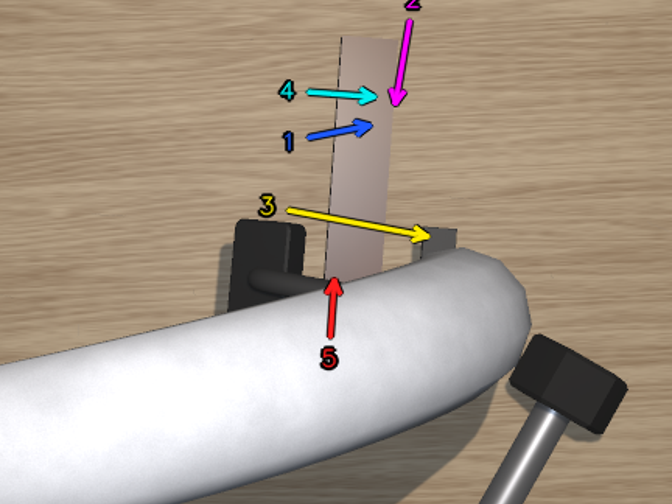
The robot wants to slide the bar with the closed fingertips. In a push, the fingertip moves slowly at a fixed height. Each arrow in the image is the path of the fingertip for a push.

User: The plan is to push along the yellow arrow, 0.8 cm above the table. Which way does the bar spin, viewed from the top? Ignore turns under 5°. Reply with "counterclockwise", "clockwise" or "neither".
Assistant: counterclockwise
